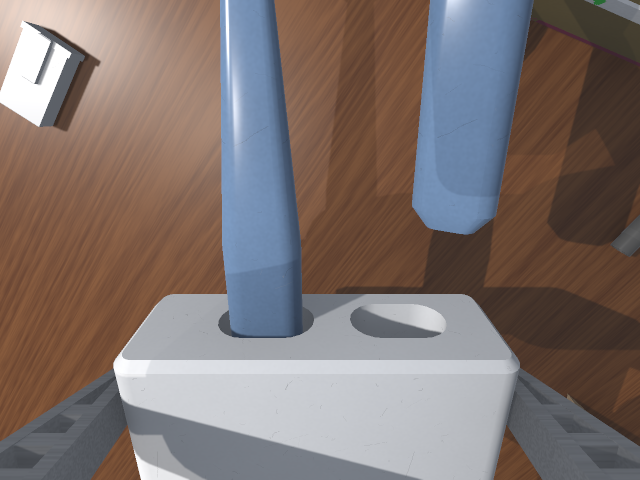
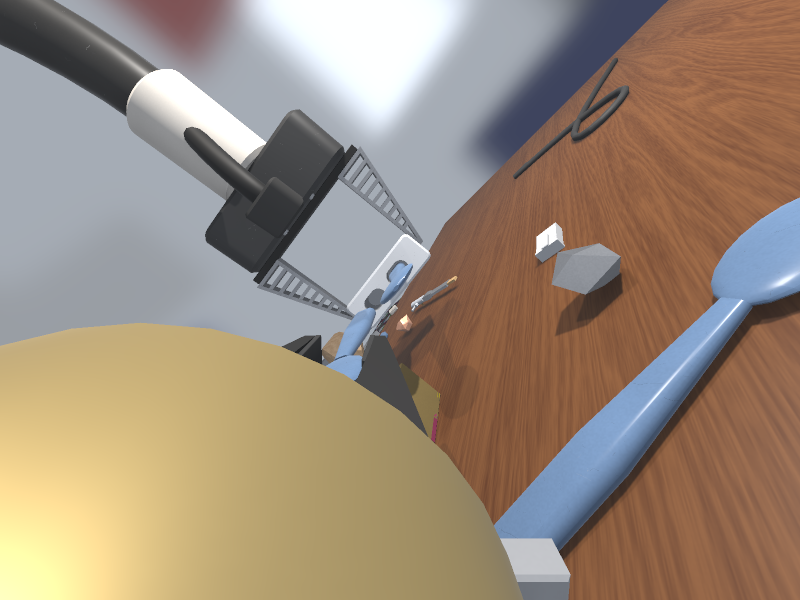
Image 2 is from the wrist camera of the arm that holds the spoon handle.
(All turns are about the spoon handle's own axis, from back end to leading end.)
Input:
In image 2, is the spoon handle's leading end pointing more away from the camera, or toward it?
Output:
Away

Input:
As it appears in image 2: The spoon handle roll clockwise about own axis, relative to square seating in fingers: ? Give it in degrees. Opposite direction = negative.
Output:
-22

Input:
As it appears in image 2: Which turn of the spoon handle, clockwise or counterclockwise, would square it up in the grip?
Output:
Clockwise
